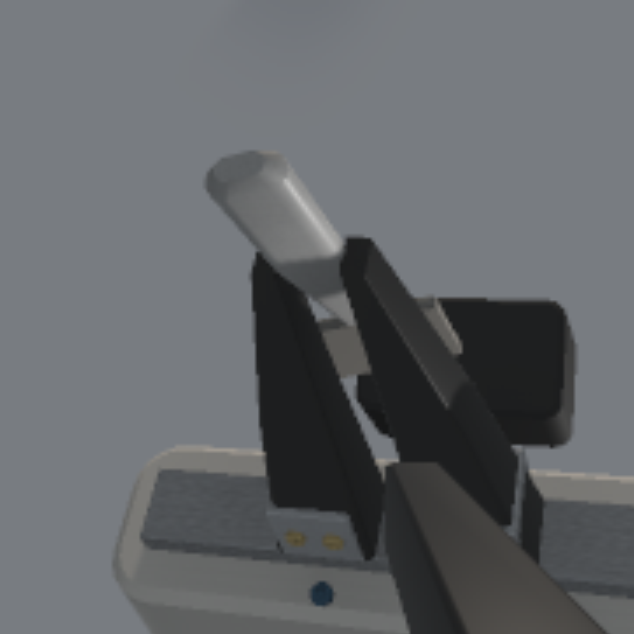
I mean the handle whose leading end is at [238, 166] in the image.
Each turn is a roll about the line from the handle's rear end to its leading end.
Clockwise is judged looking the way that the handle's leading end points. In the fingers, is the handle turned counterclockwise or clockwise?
clockwise

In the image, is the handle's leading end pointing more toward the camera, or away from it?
toward
